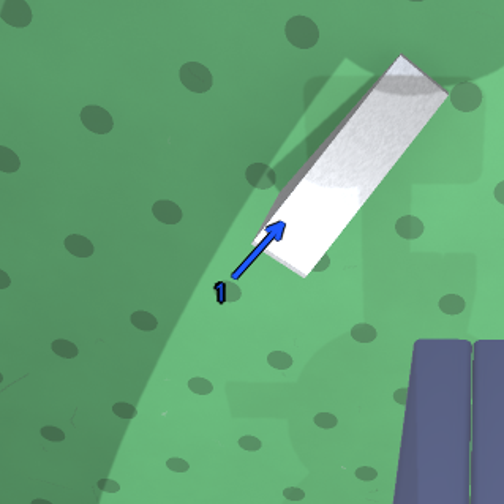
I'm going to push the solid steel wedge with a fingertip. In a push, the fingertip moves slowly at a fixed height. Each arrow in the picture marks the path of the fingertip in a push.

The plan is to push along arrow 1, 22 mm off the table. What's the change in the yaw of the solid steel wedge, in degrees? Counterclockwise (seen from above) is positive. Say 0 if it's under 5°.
0
